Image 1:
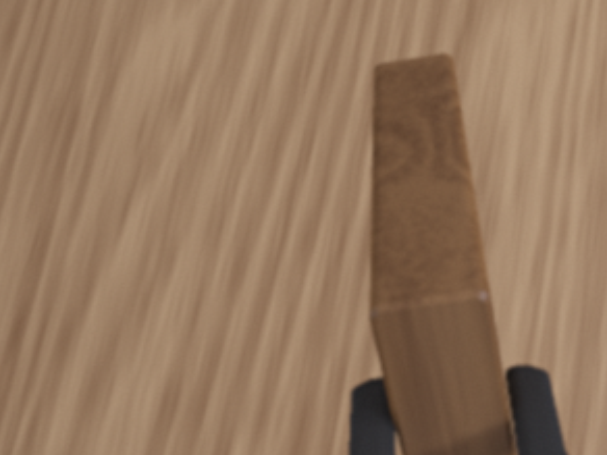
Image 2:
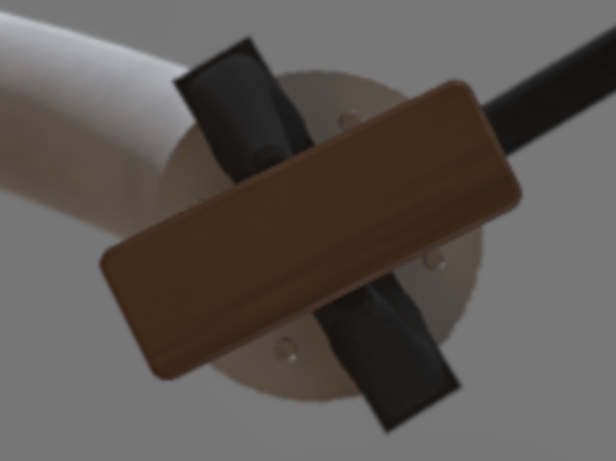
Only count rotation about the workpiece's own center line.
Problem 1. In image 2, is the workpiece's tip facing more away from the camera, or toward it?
toward
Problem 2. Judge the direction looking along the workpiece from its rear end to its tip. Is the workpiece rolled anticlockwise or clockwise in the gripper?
anticlockwise
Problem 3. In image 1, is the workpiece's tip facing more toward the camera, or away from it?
away
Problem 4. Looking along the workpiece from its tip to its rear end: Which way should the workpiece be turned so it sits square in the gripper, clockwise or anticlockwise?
anticlockwise
